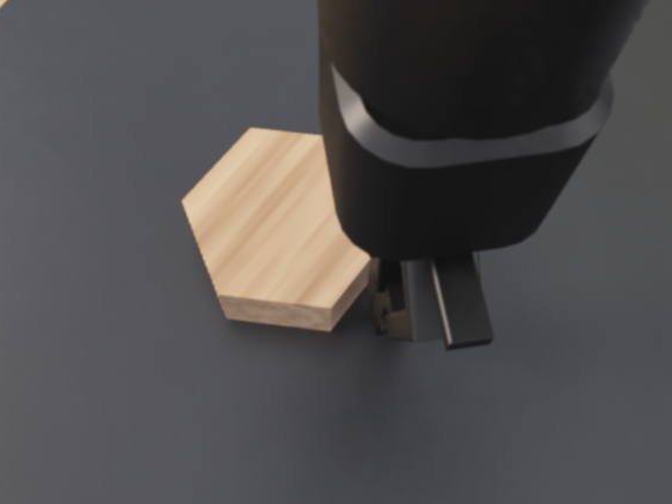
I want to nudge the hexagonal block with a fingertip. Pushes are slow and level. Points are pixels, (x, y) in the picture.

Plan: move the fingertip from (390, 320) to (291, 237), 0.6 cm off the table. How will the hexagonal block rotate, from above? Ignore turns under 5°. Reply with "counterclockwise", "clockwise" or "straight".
straight
